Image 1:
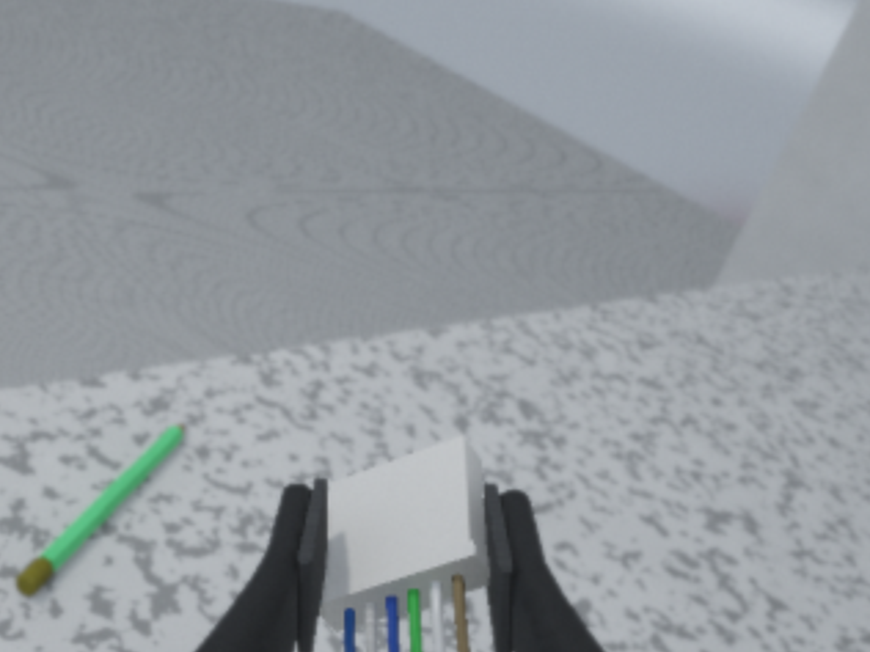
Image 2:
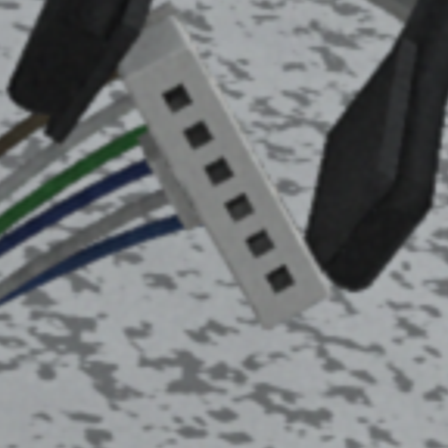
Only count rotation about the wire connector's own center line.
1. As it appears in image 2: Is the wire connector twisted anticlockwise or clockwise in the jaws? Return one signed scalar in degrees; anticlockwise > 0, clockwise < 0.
-30
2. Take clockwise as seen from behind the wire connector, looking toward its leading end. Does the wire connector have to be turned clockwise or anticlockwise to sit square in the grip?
clockwise
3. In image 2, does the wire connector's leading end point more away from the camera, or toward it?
toward
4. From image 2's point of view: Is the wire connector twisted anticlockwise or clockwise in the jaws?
clockwise
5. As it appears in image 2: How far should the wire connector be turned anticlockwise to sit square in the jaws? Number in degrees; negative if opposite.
30
